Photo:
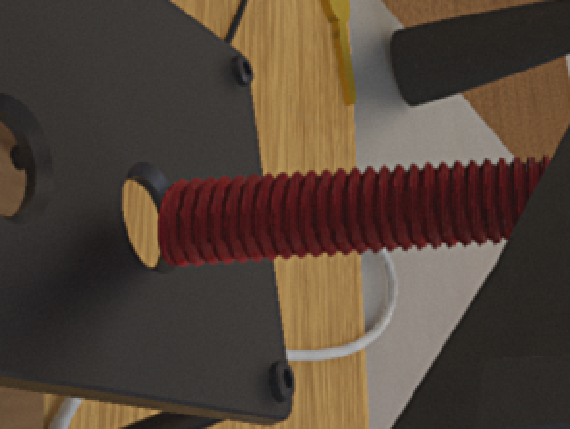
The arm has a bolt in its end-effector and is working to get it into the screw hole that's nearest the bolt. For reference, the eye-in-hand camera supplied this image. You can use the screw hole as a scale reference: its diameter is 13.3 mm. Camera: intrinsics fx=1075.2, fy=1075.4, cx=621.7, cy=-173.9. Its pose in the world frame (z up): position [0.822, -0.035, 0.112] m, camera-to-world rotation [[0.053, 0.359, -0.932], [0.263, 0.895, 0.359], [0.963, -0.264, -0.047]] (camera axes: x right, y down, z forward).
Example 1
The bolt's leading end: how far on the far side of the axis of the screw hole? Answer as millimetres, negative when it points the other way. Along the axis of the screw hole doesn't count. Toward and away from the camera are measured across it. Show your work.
Tip at (175, 222), screw hole at (154, 217)
Gap along the axis ≈ 4.1 mm
Pushed straight in, it lands at (148, 233)
Its miss has a component of 10.7 px towards the camera
Scale that way ≈ 3.54 px/mm
Offset = 10.7 / 3.54 = 3.0 mm
So: -3.0

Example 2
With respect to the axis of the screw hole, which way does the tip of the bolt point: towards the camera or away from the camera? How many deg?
0°

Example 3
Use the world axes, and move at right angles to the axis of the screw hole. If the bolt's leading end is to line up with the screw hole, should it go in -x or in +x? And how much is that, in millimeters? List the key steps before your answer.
Move down in the image ≈ -1.8 mm, along [0.52, 0.85, 0.11]
Move away from the camera ≈ 3.0 mm, along [-0.85, 0.52, -0.05]
x: -1.8 × 0.52 + 3.0 × -0.85 = -3.5 mm
So: 3.5 mm -x

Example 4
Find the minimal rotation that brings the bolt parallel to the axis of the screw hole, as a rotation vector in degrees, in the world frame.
[14, -9, 1]

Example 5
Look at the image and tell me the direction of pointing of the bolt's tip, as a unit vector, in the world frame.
[-0.06, -0.18, -0.98]

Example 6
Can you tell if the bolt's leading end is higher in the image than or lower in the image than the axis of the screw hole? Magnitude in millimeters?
1.8 mm lower

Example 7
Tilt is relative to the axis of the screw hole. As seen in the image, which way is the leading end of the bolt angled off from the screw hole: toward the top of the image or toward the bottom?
top

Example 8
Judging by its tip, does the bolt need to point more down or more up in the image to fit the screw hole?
down

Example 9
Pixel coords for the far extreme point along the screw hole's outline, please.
(175, 209)

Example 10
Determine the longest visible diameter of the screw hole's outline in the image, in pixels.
93

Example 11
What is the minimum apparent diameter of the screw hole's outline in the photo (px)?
46

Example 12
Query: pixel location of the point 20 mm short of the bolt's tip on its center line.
(313, 213)

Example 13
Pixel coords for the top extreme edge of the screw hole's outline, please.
(141, 172)

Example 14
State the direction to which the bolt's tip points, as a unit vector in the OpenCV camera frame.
[-1.00, 0.08, 0.03]

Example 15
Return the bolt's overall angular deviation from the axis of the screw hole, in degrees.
17
